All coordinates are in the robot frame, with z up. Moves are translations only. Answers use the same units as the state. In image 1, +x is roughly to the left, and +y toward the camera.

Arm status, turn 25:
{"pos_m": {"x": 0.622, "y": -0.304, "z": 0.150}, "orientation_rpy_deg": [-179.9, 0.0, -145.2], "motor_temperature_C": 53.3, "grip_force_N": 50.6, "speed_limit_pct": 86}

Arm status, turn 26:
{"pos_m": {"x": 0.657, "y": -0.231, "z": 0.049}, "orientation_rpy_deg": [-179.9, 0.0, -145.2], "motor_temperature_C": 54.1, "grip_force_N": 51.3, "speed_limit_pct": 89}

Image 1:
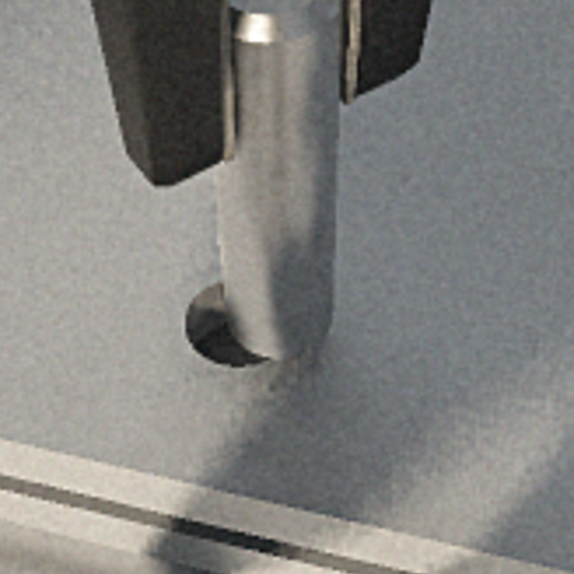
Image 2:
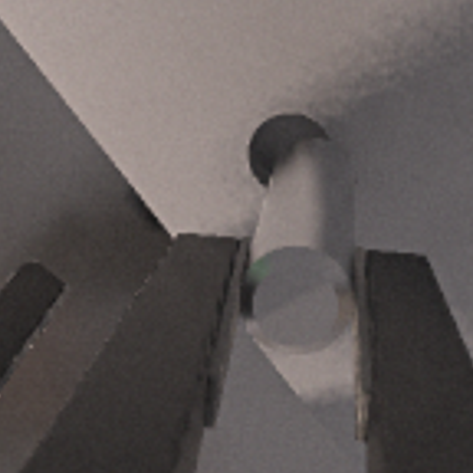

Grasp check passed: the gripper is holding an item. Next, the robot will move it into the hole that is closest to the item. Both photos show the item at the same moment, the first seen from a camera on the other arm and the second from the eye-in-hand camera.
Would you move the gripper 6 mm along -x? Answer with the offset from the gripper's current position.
{"x": -0.006, "y": 0.000, "z": 0.000}

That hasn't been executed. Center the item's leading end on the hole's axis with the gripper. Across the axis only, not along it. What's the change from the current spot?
{"x": 0.004, "y": 0.000, "z": 0.000}

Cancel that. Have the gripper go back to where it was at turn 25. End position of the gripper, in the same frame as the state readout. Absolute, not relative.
{"x": 0.622, "y": -0.304, "z": 0.150}
